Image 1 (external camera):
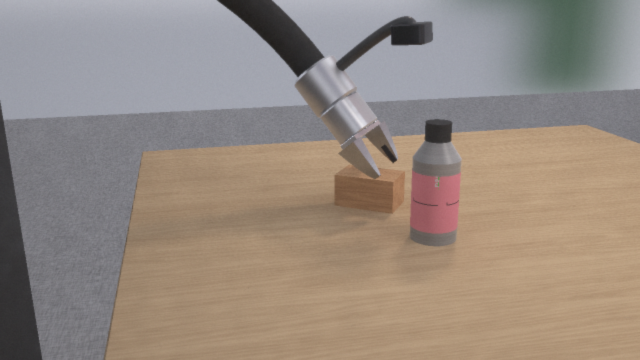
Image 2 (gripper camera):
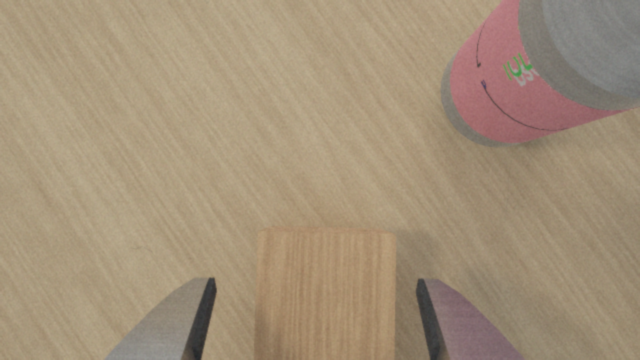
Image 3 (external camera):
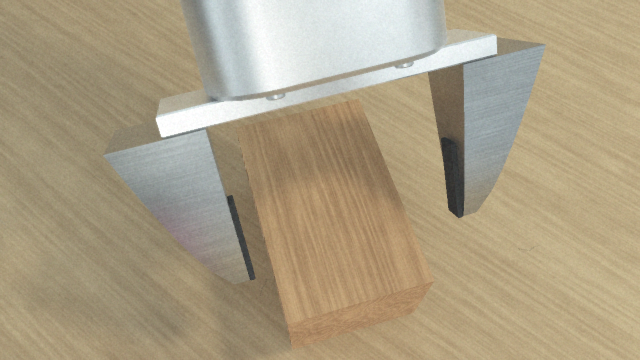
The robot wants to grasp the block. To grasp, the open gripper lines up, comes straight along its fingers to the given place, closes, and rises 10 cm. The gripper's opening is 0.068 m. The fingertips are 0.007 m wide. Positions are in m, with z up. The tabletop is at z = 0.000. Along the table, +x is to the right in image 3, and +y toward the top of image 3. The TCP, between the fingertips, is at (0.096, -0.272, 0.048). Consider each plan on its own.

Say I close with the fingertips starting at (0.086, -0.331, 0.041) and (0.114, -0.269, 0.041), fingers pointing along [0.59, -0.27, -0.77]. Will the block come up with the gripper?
No.

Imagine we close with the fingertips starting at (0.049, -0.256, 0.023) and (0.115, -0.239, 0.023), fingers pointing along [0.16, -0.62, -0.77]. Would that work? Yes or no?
Yes

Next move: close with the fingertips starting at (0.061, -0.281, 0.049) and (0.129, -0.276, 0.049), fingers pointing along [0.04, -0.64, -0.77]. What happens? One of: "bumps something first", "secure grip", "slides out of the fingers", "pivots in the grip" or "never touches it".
never touches it
